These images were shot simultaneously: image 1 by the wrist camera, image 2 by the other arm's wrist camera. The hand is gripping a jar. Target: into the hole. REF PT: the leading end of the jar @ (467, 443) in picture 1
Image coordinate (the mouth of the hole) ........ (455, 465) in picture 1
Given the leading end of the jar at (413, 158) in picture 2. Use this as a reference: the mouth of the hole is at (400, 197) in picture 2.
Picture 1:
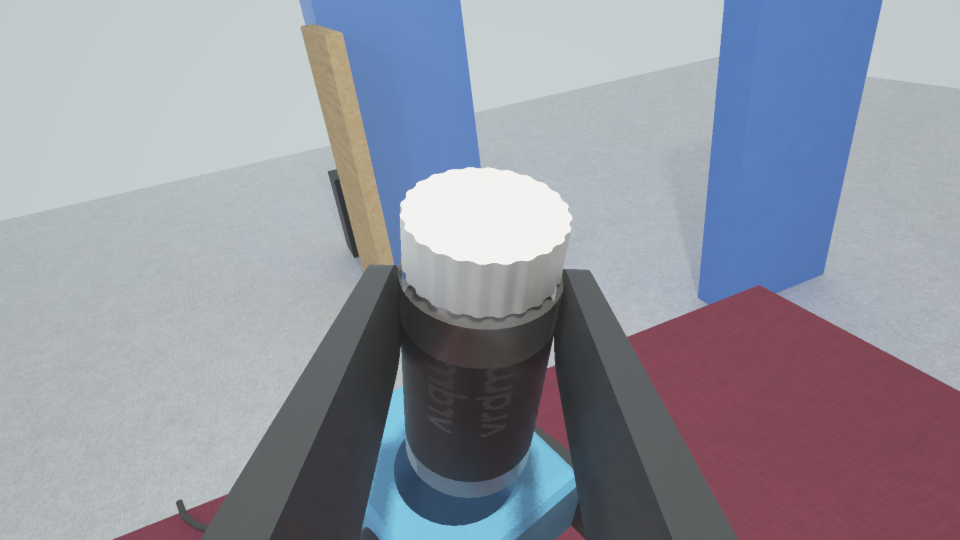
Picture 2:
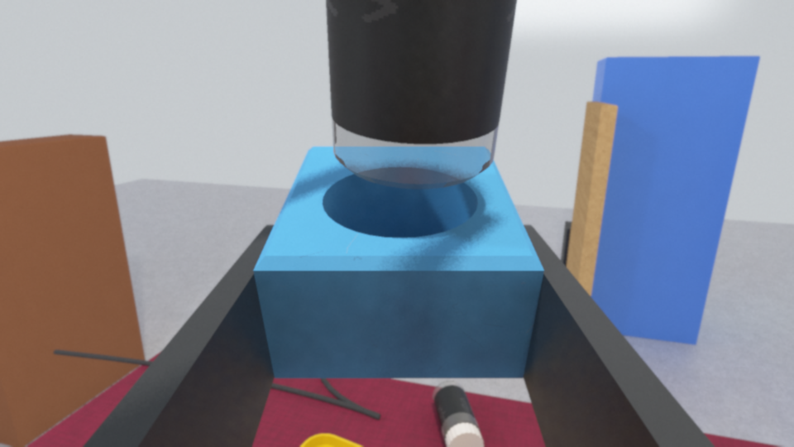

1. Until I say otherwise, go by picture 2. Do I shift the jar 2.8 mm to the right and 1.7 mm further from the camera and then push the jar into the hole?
No. That move goes the wrong way. Shift the jar 2.8 mm to the left and 1.7 mm further from the camera. Then slide it straight in.
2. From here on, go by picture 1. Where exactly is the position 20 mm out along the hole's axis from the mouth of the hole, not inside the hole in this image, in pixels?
(456, 423)
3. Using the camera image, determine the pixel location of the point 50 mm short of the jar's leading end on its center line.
(478, 308)
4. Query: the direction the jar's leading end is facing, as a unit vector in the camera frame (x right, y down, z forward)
[-0.06, 0.76, 0.65]
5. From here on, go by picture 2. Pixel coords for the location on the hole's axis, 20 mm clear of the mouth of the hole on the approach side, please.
(400, 108)
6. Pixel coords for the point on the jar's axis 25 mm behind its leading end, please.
(419, 28)
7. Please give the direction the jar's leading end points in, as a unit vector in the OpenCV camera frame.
[-0.03, 0.85, 0.53]
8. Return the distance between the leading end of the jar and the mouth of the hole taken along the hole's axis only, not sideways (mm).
10.0 mm
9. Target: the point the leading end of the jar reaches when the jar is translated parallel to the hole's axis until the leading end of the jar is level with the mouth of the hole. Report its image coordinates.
(412, 201)
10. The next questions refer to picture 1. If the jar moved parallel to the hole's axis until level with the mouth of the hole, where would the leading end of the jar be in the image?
(467, 463)
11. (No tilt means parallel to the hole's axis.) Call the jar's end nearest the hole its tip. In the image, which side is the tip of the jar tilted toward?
Left
